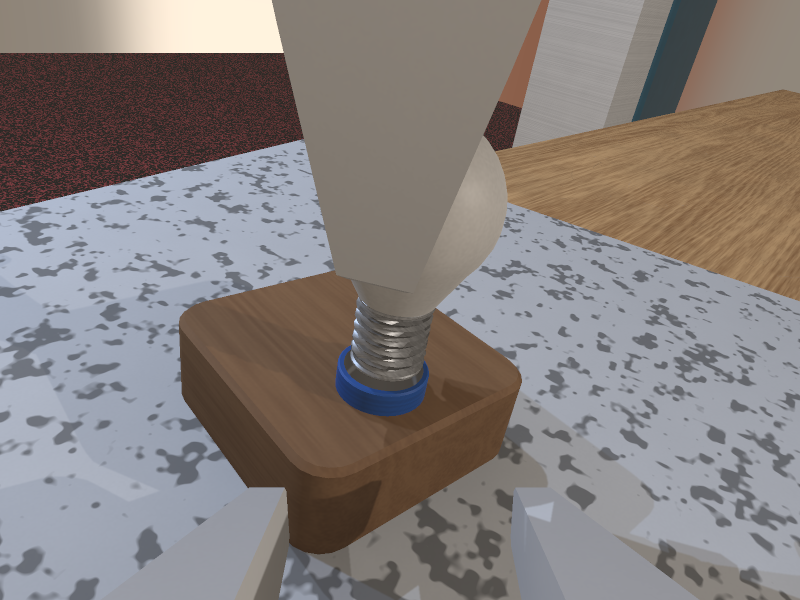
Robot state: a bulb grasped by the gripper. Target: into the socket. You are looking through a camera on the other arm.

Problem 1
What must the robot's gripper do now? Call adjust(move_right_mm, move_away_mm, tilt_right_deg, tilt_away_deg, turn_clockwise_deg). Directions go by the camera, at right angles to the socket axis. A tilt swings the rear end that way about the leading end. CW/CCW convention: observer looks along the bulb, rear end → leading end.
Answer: adjust(-0.3, -0.2, 0, 0, 0)
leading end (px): [386, 359]
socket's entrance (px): [384, 365]
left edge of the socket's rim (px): [344, 358]
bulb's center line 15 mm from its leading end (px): [396, 303]
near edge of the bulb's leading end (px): [382, 380]
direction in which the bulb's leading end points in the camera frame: [-0.15, 0.85, 0.50]
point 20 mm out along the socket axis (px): [397, 288]
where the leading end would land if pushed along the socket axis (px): [385, 364]
